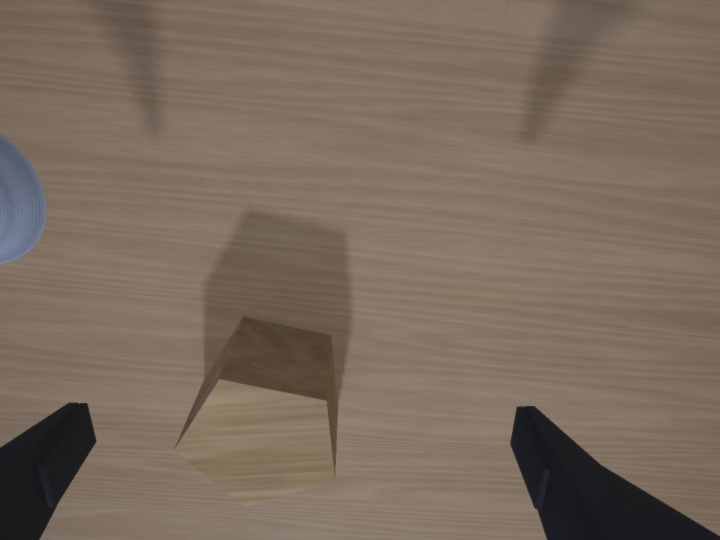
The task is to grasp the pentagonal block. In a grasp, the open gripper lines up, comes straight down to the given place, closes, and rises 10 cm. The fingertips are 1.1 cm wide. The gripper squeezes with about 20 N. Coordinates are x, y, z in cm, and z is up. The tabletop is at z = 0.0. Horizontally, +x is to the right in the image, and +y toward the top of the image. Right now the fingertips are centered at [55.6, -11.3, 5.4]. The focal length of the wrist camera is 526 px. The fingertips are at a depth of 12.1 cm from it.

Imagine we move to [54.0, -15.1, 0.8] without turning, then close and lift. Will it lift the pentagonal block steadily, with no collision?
Yes

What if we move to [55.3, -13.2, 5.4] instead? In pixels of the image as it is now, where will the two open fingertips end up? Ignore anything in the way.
[100, 483] and [494, 485]

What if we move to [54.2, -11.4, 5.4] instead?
[34, 423] and [455, 426]

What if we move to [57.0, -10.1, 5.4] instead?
[148, 375] and [585, 379]

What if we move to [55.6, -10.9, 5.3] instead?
[90, 403] and [514, 406]

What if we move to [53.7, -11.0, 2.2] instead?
[76, 334] and [419, 337]
